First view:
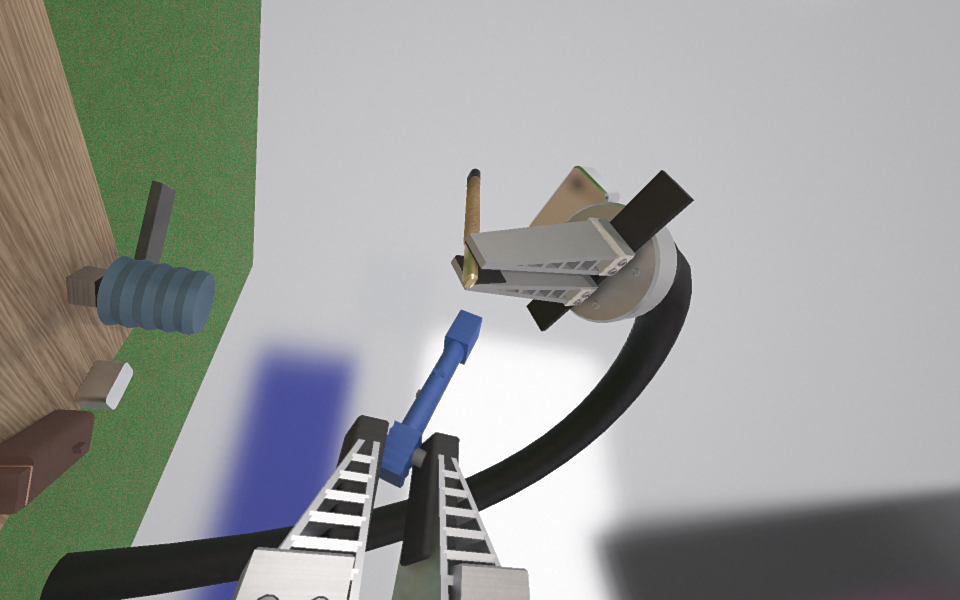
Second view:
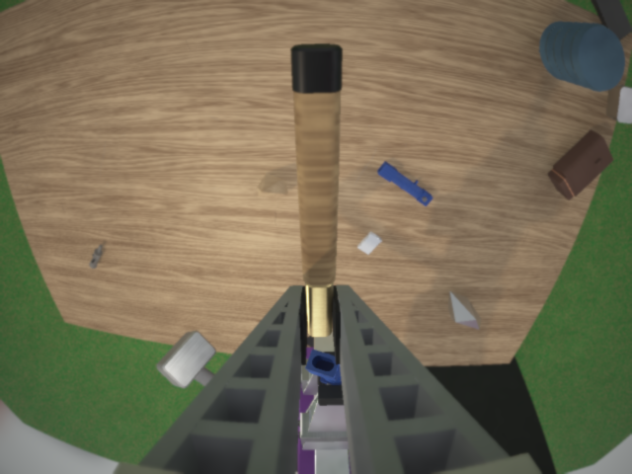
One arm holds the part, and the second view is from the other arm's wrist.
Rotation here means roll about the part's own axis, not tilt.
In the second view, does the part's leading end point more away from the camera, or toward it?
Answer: Toward
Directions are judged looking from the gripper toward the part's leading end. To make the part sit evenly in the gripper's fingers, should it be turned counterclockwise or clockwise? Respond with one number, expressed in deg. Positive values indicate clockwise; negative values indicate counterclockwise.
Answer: 23
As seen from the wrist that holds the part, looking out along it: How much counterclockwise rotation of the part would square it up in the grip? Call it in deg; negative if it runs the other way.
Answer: -23
